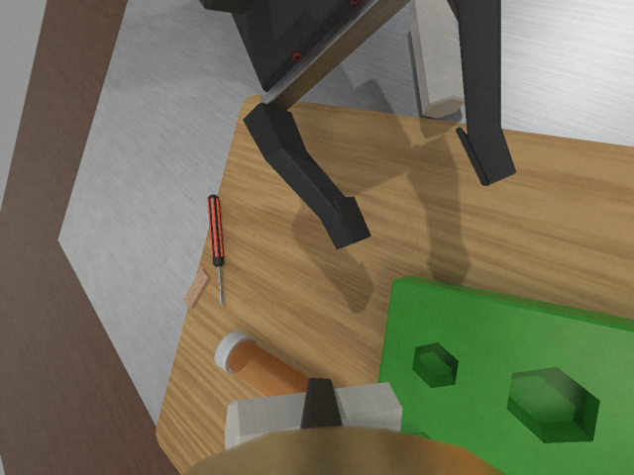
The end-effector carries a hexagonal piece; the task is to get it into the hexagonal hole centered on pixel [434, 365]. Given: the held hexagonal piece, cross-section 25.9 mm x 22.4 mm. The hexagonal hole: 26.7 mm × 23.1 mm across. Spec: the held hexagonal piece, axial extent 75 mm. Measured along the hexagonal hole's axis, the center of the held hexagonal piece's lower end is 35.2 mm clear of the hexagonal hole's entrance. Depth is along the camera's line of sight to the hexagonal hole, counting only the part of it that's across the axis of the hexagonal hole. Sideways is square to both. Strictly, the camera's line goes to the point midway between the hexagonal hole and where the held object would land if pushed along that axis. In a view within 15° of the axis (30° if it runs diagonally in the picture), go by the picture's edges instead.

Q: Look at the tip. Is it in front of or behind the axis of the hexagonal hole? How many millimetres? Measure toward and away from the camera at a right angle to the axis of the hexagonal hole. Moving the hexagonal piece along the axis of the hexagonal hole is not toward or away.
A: 18.4 mm behind
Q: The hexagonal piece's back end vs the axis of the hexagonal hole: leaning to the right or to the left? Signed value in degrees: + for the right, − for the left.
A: -31
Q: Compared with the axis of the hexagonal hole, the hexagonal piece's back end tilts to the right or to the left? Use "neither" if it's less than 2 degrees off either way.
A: Left
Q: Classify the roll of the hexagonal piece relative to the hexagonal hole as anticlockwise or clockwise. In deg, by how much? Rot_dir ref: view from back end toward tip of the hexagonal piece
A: 4 degrees anticlockwise
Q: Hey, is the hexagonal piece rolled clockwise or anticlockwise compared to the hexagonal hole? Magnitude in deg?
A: 4 degrees anticlockwise
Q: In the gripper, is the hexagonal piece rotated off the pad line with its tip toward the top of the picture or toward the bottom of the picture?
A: Down
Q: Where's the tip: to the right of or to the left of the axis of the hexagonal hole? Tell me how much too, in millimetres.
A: 8.2 mm left
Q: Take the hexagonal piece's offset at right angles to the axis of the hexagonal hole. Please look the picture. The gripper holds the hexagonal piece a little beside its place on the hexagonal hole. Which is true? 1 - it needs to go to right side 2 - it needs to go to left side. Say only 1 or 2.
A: 1
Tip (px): (387, 408)
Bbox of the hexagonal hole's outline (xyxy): [412, 342, 458, 387]
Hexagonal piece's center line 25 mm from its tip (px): (343, 415)
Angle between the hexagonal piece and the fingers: 65 degrees
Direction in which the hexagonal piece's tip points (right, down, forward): [0.90, 0.11, 0.42]
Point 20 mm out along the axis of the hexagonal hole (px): (427, 378)
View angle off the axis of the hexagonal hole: 23 degrees
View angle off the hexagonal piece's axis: 53 degrees
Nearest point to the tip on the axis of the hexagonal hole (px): (420, 391)
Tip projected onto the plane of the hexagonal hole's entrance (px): (406, 380)
